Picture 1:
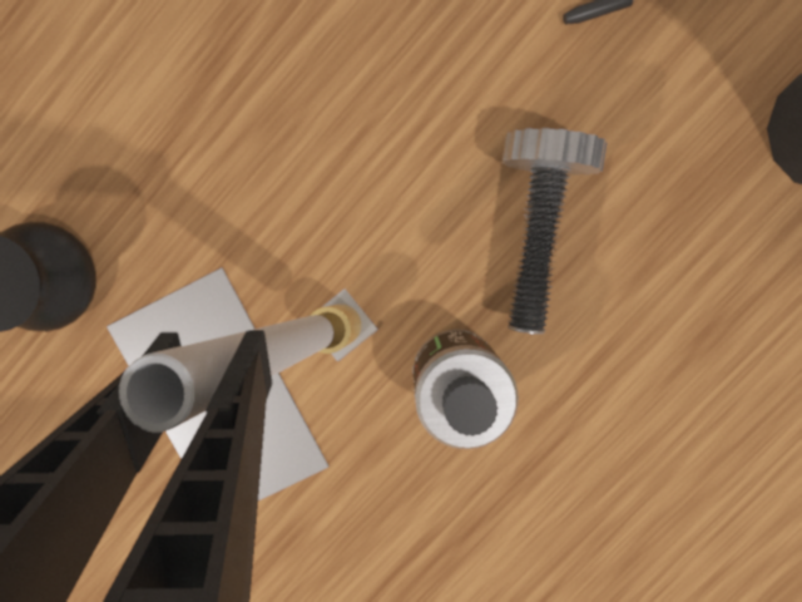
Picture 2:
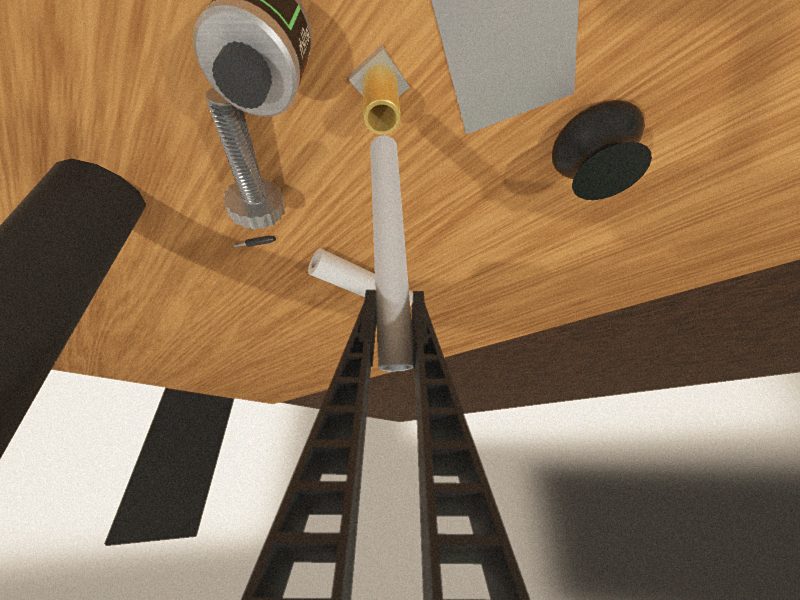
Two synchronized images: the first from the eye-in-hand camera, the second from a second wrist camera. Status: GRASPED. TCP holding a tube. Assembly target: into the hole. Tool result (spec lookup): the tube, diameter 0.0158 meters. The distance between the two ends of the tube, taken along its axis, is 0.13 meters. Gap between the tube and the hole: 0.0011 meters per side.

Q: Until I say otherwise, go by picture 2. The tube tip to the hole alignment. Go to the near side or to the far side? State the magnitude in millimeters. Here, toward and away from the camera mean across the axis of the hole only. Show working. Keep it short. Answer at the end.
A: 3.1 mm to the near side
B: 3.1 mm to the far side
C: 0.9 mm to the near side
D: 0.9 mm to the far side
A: Picture 2: tip at [383, 147], hole at [382, 118]
Picture 1: tip at [315, 332], hole at [327, 330]
Let g be the gap along the axis, d the offset away from picture 2's camera, and s the offset to the right in picture 2
s ≈ 0.0 mm
In picture 2 it looks 14.7 mm out along the axis: 0.59 g + 0.81 d = 14.7
In picture 1 it looks -0.9 mm across the axis (down is positive): -0.95 d - 0.32 s = -0.9
Solving: g = 23.6 mm, d = 0.9 mm
So: C
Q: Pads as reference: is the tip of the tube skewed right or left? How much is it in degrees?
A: 5° left
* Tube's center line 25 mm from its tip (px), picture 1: [300, 338]
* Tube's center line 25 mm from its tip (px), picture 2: [385, 179]
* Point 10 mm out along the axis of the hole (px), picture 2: [382, 129]
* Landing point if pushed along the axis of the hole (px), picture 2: [382, 120]
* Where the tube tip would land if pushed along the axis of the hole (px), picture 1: [327, 328]
